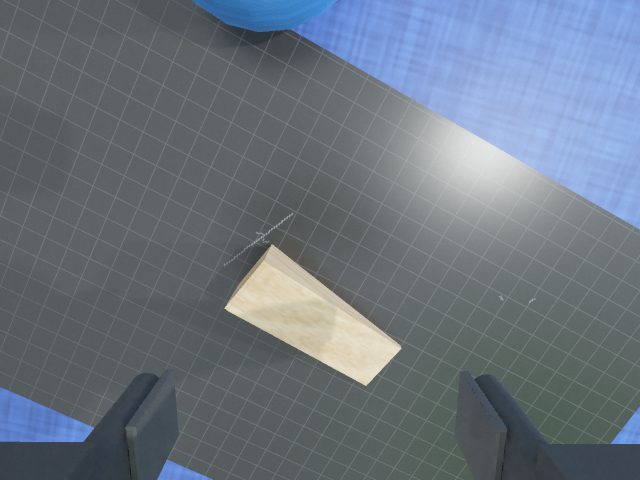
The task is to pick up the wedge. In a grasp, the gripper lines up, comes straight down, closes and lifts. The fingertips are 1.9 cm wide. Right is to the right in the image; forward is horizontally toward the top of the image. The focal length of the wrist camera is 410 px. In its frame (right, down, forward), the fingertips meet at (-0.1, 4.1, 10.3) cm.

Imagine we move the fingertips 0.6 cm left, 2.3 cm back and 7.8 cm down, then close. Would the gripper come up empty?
Yes

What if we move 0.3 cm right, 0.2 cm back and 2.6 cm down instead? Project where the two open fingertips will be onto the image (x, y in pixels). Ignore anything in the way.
(214, 359) and (438, 361)

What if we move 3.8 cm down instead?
(214, 334) and (419, 335)

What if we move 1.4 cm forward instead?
(172, 350) and (460, 351)

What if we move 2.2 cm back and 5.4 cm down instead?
(228, 369) and (407, 370)

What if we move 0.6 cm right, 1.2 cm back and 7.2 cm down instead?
(249, 326) and (412, 327)

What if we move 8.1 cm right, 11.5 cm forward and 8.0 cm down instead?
(437, 5) and (621, 7)

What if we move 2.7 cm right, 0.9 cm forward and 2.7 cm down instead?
(290, 322) and (515, 323)

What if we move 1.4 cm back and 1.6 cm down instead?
(198, 411) and (435, 412)
